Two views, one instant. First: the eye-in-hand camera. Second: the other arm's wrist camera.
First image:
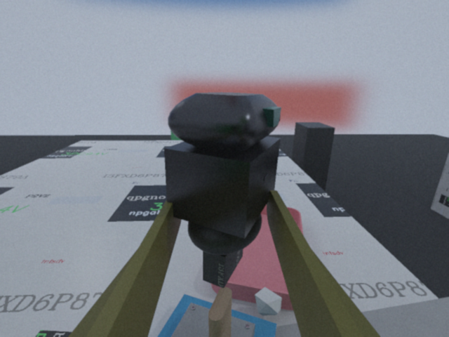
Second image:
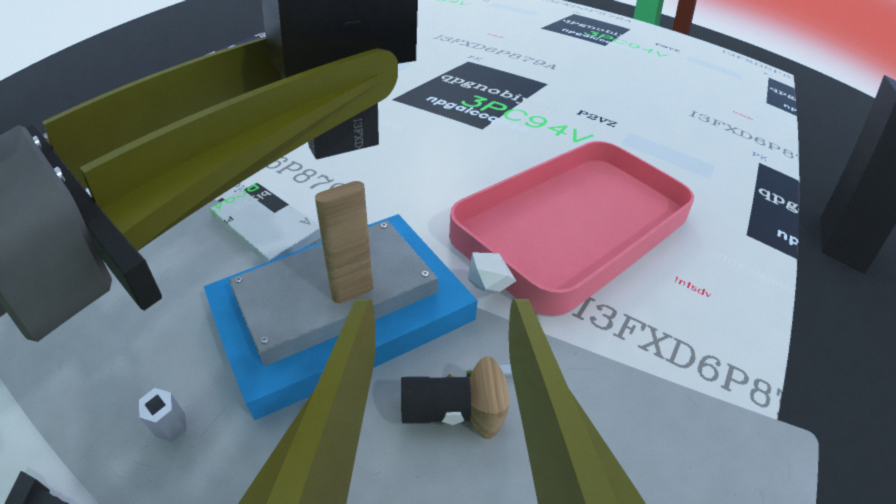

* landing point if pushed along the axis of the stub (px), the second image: (347, 189)
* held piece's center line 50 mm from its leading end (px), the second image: (337, 40)
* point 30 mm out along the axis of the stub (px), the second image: (333, 136)
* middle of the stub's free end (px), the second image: (339, 191)
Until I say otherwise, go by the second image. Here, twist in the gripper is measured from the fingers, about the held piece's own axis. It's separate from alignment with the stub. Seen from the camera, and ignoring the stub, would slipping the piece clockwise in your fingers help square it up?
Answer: No
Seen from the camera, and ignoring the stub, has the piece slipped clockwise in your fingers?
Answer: Yes
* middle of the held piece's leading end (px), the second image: (343, 145)
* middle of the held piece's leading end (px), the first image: (224, 267)
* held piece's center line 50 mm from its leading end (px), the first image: (227, 191)
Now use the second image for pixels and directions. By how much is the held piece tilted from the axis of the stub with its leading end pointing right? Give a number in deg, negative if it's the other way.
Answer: -1.0
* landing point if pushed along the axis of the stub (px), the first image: (223, 297)
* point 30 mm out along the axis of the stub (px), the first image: (220, 263)
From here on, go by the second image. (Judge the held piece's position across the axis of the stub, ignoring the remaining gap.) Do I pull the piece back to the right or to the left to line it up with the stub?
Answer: left
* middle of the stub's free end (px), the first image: (220, 302)
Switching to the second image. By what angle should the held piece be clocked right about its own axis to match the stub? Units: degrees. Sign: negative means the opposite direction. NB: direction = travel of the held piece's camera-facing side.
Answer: 4.9
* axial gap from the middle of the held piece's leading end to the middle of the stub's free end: 24.2 mm
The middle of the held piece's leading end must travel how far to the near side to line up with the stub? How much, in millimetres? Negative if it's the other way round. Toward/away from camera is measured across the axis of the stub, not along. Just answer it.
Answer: 0.8
